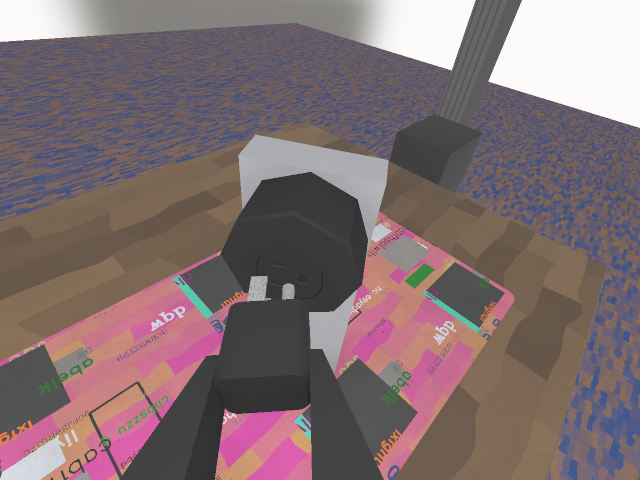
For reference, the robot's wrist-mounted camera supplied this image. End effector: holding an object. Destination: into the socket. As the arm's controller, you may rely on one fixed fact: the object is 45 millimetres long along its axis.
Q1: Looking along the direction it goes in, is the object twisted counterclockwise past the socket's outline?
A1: Yes.
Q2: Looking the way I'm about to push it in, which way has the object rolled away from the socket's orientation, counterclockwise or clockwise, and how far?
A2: Counterclockwise, 7.6°.
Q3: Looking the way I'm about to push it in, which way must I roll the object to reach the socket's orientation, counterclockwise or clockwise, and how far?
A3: Clockwise, 7.6°.
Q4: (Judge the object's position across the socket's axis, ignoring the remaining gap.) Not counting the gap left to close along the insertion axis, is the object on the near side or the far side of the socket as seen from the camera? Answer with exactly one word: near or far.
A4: near
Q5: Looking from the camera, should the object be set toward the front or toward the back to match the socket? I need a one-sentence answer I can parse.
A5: It should be set toward the back.
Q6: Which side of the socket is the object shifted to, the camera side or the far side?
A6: The camera side, 3.0 mm.
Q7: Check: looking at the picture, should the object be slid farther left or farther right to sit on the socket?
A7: Farther right
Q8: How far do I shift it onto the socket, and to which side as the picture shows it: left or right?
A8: 4.3 mm to the right
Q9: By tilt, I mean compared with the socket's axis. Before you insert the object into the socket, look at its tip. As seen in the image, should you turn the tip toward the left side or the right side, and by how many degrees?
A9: The right side, 12.2 degrees
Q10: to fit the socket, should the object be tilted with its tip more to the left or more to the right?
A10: right
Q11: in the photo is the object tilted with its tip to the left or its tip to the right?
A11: left
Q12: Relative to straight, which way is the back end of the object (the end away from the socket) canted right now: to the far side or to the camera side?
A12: Camera side
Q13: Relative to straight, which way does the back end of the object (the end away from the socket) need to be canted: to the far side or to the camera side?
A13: Far side
